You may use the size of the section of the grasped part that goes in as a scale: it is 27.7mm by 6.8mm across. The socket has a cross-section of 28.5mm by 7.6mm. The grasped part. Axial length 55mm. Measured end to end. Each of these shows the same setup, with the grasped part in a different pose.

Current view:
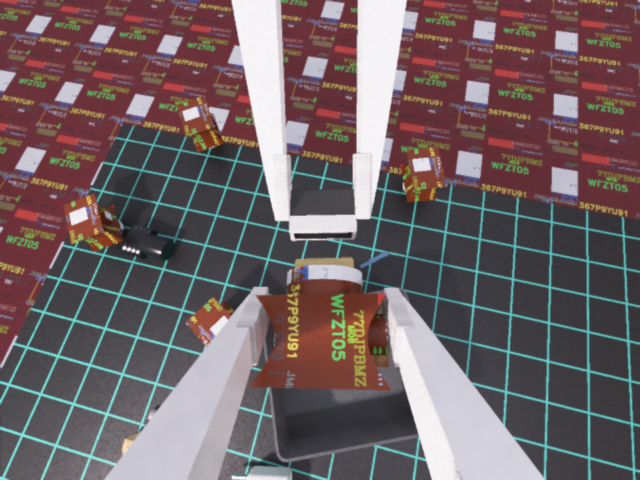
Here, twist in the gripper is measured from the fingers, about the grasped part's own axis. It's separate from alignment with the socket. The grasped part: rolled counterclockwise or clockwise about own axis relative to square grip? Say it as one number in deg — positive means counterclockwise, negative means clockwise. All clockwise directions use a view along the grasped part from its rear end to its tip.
7
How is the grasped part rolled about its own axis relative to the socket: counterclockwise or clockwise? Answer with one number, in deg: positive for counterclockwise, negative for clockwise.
7
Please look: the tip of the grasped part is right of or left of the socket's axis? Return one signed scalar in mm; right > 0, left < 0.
0.6
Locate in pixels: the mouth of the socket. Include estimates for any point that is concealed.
x=323, y=235
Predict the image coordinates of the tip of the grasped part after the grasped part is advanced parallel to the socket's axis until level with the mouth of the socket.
x=324, y=238
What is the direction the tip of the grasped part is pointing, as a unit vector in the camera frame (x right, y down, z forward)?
[0.01, -0.94, 0.35]

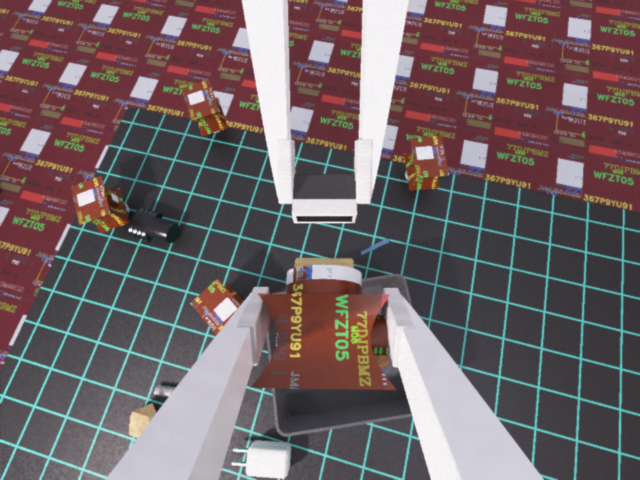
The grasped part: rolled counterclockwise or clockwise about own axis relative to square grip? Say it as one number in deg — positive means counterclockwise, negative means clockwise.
0
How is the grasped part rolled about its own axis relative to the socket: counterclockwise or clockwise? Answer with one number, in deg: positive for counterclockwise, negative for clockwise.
0
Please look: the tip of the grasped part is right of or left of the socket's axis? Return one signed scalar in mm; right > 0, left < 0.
0.0
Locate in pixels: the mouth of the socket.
x=324, y=219
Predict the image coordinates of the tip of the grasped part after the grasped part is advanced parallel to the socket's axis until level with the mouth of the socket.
x=324, y=219
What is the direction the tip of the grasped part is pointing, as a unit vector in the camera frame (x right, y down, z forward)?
[0.01, -0.94, 0.35]

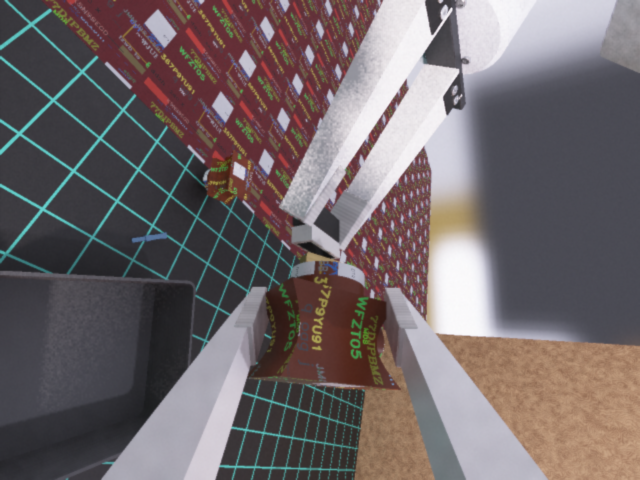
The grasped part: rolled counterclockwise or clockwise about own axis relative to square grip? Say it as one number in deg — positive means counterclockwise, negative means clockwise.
-32
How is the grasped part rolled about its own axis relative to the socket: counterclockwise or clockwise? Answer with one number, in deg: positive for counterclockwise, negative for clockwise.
32
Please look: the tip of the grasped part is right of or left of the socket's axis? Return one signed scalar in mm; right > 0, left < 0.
5.6
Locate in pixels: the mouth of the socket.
x=317, y=251
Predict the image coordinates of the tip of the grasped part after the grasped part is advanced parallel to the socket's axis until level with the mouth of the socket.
x=328, y=249
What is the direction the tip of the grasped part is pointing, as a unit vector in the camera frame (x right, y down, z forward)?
[0.07, -0.89, 0.45]

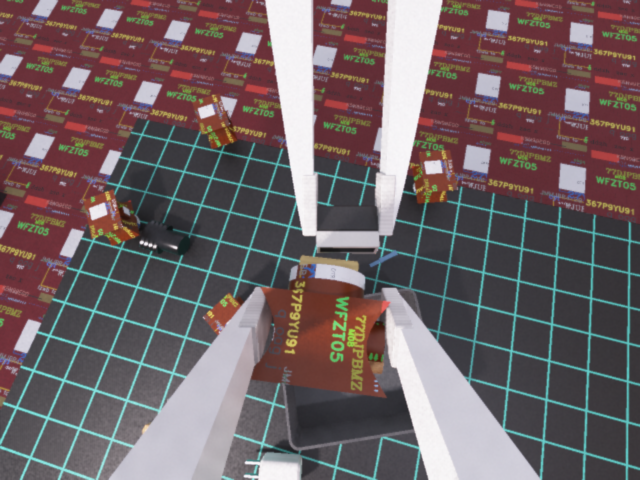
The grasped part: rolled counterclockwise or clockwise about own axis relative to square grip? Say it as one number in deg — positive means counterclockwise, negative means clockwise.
0
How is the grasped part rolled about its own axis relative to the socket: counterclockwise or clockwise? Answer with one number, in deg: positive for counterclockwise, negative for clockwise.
0
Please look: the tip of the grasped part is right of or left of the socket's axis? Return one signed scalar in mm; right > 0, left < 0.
-8.9
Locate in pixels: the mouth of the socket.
x=347, y=250
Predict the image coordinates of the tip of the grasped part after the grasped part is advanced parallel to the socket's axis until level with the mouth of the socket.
x=329, y=243
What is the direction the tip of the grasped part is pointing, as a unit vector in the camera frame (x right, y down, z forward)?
[0.12, -0.93, 0.35]

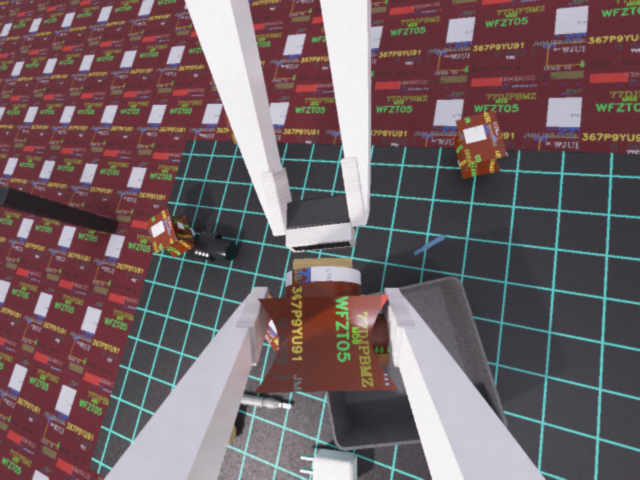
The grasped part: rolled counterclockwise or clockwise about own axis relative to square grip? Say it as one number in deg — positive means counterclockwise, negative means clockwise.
0
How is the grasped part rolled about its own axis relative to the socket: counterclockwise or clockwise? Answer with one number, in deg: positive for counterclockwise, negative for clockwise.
-16
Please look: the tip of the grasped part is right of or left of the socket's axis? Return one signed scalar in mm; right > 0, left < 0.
0.7
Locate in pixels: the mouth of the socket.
x=320, y=246
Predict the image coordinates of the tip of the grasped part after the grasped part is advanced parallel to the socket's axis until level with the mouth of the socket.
x=322, y=247
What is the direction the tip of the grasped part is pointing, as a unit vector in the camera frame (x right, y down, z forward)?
[-0.03, -0.95, 0.30]

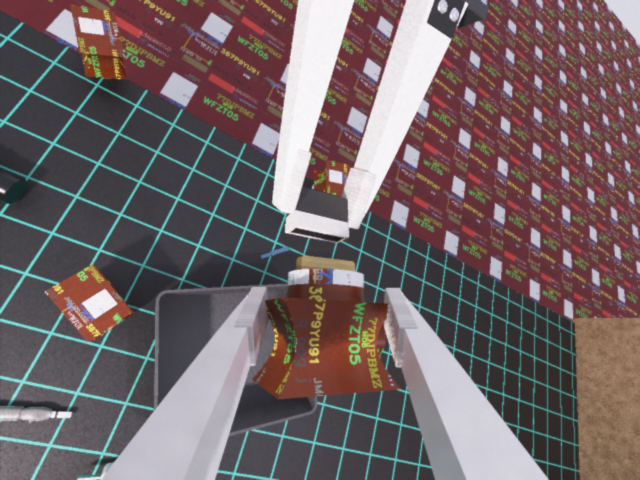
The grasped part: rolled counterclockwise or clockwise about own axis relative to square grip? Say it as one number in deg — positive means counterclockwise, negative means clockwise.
-26
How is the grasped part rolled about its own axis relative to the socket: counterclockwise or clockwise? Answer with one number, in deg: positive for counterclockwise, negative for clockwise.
3
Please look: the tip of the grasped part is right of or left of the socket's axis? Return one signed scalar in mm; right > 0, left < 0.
4.4
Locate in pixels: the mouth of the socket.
x=317, y=235
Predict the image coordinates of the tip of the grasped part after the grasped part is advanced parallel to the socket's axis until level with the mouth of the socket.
x=326, y=228
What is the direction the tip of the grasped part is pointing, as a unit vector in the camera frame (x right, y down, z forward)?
[0.03, -0.97, 0.24]
